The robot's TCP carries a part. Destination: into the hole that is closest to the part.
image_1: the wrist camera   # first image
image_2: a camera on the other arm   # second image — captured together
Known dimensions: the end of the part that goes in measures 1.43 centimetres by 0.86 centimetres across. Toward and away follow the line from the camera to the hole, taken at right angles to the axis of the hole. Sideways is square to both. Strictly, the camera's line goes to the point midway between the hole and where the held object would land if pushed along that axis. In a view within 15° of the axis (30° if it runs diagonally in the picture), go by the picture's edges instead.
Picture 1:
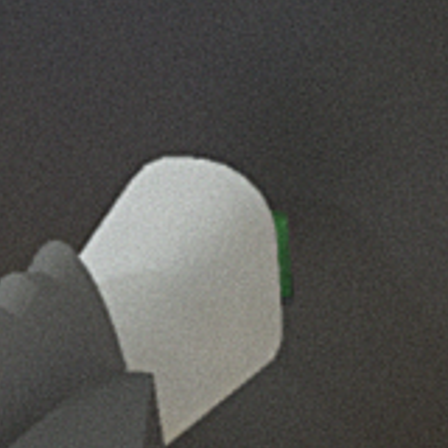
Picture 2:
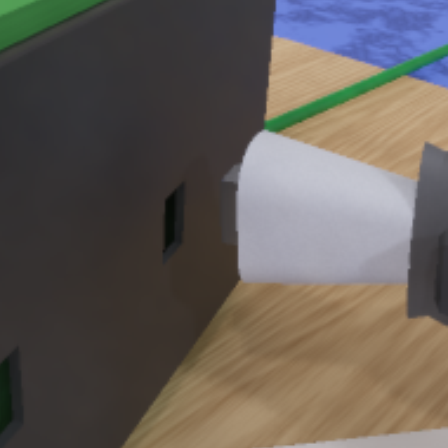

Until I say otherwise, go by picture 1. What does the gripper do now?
Tilt the part's rear end 3 degrees right and 4 degrees to the far side, pivoting on its leading end. Move the part 0.46 cm right and 0.64 cm to the far side. Then slide it straight in.
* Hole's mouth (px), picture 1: x=257, y=256
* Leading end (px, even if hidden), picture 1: x=221, y=250
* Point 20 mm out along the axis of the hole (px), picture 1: x=206, y=330
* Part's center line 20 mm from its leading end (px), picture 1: x=158, y=318
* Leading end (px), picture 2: x=228, y=202
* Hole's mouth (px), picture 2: x=174, y=222
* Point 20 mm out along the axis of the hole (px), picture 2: x=261, y=244
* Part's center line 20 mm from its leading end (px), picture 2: x=320, y=218
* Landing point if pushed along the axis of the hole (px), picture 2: x=175, y=190
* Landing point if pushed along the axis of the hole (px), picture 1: x=251, y=209
